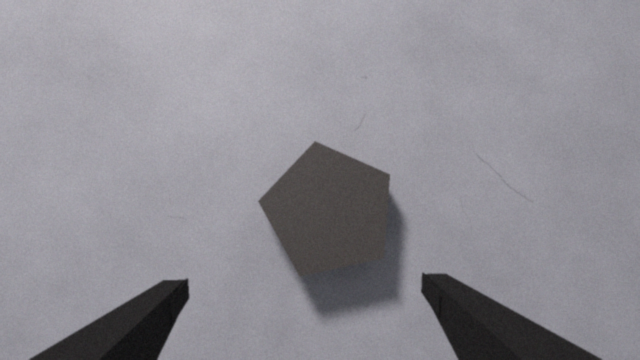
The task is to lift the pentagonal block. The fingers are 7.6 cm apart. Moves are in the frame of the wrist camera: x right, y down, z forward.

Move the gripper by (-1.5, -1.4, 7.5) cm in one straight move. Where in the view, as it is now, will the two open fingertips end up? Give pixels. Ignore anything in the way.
(210, 220) and (356, 217)

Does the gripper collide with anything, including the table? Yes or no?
Yes

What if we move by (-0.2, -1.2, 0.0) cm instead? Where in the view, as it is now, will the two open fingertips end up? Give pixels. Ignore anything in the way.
(183, 251) and (416, 246)

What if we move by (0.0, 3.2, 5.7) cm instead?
(230, 322) and (389, 318)

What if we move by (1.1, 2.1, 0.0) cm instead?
(221, 353) and (453, 346)
